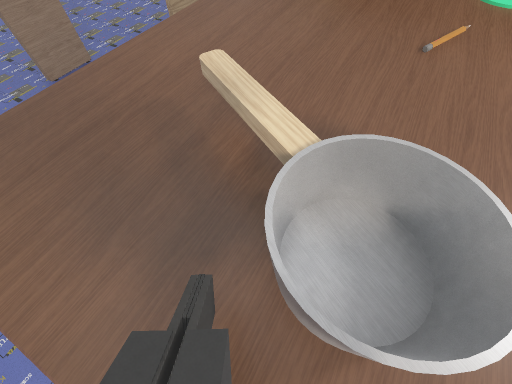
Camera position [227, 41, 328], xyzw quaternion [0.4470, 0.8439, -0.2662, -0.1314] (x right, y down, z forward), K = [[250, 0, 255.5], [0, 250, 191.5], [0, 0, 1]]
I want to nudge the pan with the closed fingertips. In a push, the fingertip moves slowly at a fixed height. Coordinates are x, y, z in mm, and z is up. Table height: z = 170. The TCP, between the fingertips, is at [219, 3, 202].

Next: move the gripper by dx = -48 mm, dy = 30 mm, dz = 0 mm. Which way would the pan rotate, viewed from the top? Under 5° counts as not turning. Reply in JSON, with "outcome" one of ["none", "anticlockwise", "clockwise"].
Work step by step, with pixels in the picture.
The push goes from [203, 293] to [305, 247].
In the picture, it goes mostly right.
The center of mass is at [349, 233]. Projected to the push's height, it's at [354, 226].
The push's line passes through the center of mass.
Pushing right, through the center of mass, slides it with almost no turn.
Answer: {"outcome": "none"}
